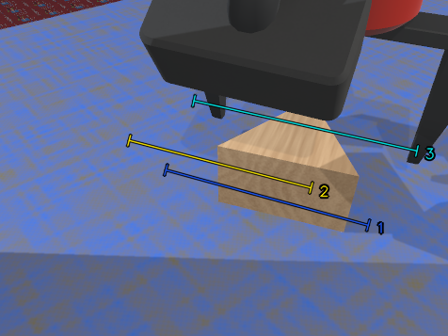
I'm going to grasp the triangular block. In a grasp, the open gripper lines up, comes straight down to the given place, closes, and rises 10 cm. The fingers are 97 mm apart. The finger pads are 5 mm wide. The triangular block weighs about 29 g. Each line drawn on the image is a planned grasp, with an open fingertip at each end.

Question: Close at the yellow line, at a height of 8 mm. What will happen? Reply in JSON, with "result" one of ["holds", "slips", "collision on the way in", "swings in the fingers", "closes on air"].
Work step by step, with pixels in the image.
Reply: Open fingertips: [129, 140] and [311, 187]
Way in: a finger hits the triangular block at [329, 145].
Answer: {"result": "collision on the way in"}
